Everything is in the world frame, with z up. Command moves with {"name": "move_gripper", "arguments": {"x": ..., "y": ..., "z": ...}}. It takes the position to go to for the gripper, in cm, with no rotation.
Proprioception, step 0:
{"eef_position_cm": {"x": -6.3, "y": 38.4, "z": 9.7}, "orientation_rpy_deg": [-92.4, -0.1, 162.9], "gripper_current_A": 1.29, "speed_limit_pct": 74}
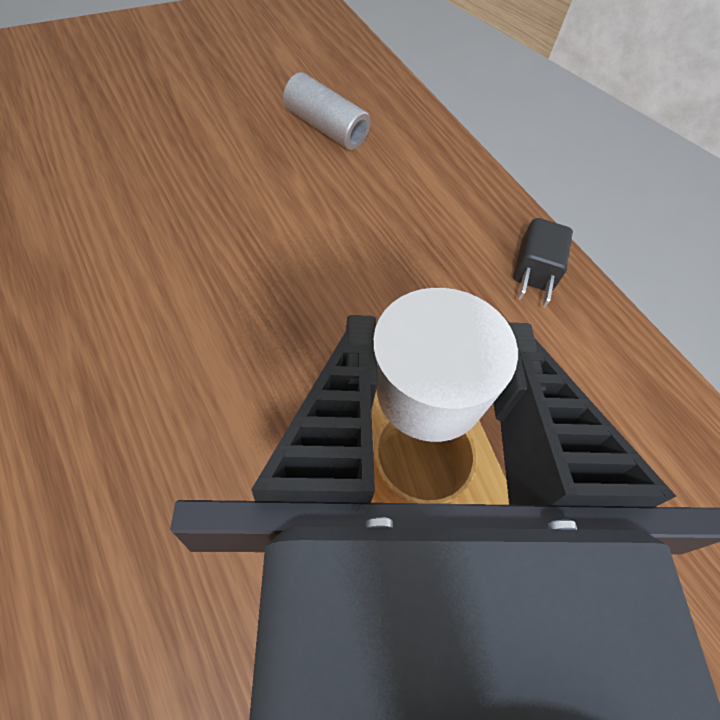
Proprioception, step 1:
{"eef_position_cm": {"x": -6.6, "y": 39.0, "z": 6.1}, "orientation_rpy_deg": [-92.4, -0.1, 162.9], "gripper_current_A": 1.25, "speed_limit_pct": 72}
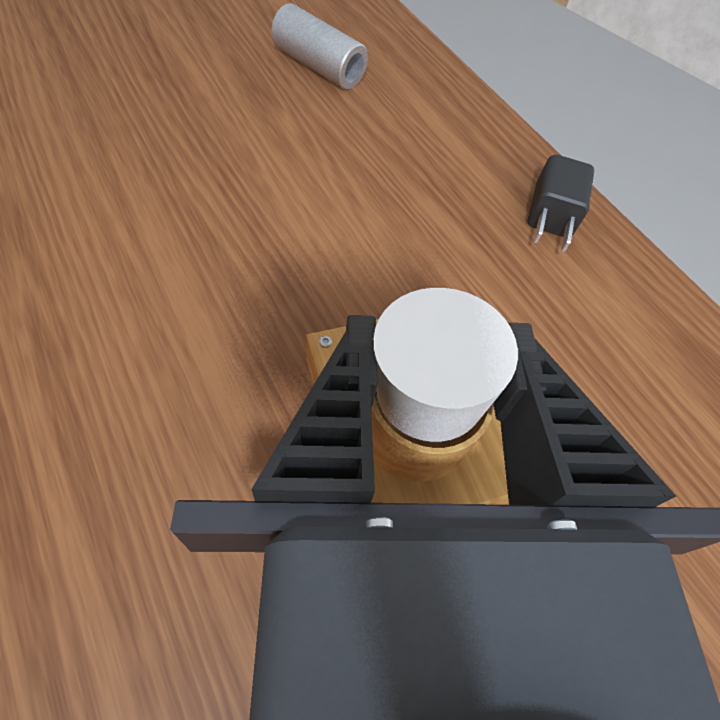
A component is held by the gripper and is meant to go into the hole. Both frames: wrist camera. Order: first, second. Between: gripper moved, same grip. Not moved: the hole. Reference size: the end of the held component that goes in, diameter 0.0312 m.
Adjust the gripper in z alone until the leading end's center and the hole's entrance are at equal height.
{"name": "move_gripper", "arguments": {"x": -6.6, "y": 39.0, "z": 5.7}}
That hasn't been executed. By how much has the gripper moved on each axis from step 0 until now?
{"x": -0.3, "y": 0.6, "z": -3.6}
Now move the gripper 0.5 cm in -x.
{"name": "move_gripper", "arguments": {"x": -7.1, "y": 39.0, "z": 6.1}}
